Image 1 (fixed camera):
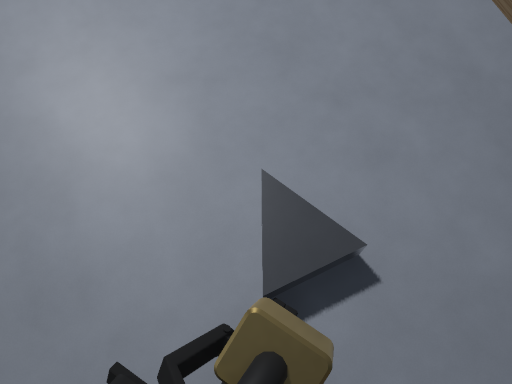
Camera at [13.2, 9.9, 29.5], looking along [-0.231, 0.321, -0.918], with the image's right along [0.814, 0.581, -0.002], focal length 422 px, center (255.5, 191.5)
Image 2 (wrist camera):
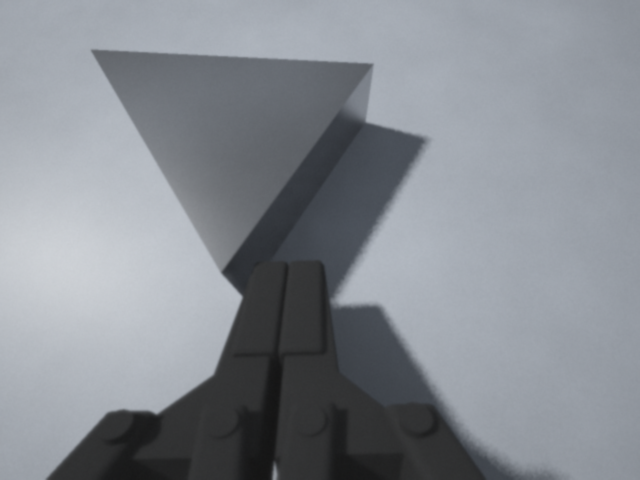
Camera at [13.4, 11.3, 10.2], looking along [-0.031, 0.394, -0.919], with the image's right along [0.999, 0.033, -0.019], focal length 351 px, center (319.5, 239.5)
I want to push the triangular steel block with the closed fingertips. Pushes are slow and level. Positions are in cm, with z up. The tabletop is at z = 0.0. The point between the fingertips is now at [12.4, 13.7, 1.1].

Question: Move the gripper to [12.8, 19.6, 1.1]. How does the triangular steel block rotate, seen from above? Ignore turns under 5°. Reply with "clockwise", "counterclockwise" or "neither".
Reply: counterclockwise

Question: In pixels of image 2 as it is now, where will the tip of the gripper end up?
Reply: [315, 119]

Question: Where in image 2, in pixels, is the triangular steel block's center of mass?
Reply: [237, 143]

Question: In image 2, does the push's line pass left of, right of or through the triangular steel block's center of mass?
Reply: Right of it
